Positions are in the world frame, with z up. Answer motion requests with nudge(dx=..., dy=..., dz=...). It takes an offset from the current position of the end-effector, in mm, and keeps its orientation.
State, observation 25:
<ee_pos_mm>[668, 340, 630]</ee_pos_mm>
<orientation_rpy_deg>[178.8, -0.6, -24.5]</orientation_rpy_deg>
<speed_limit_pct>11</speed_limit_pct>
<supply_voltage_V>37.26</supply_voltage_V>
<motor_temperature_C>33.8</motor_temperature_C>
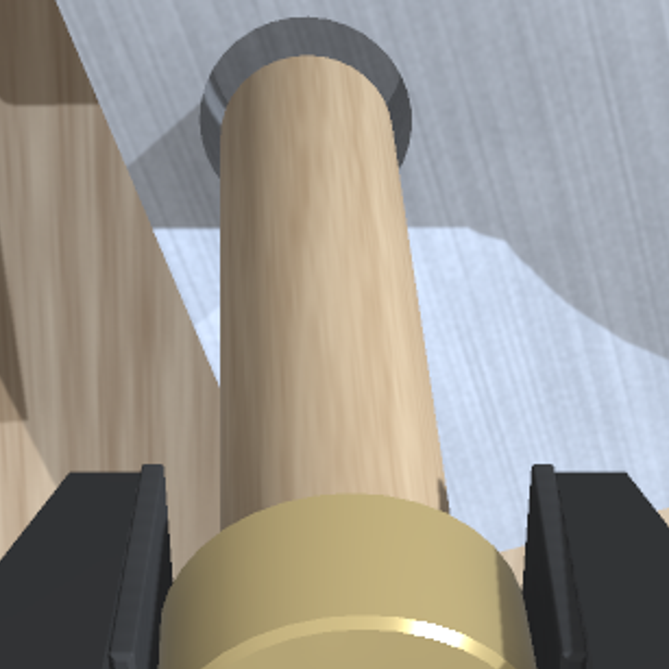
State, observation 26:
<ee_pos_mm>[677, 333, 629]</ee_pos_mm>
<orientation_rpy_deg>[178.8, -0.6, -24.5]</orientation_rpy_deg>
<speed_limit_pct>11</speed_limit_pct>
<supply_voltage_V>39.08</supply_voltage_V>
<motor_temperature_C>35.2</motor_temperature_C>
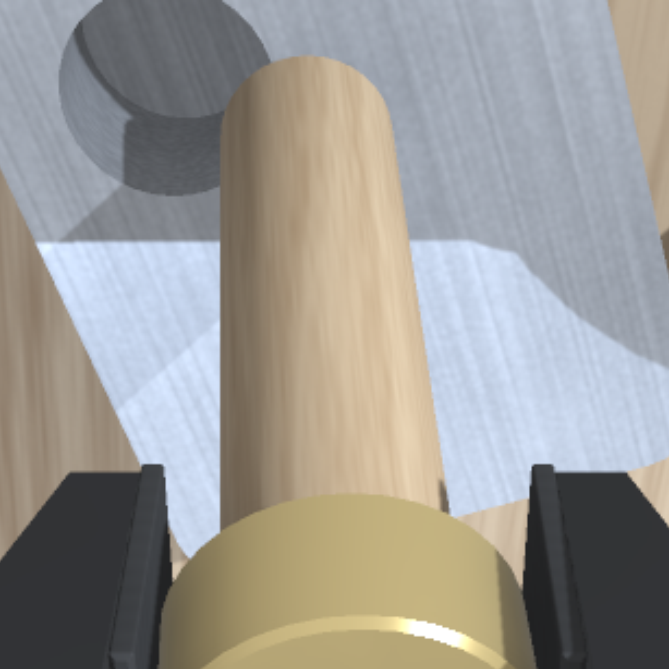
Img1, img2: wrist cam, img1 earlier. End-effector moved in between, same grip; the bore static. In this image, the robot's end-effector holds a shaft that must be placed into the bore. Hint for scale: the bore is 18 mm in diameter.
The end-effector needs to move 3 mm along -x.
nudge(dx=-3, dy=0, dz=0)
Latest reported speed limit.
11%
